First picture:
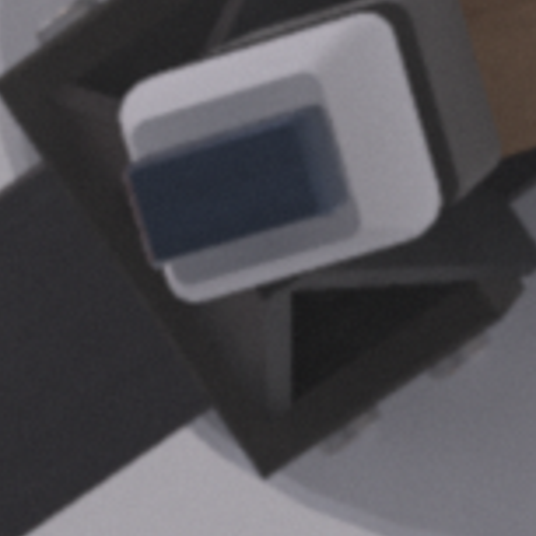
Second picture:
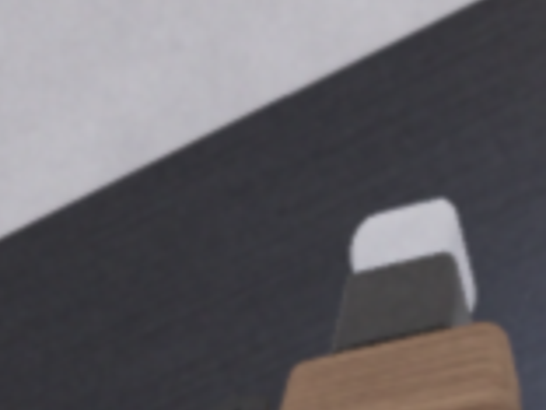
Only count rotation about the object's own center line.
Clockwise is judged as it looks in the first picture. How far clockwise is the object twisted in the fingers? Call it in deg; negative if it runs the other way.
18
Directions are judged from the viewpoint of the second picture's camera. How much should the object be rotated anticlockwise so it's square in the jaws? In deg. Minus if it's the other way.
-18
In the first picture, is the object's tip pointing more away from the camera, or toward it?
Toward
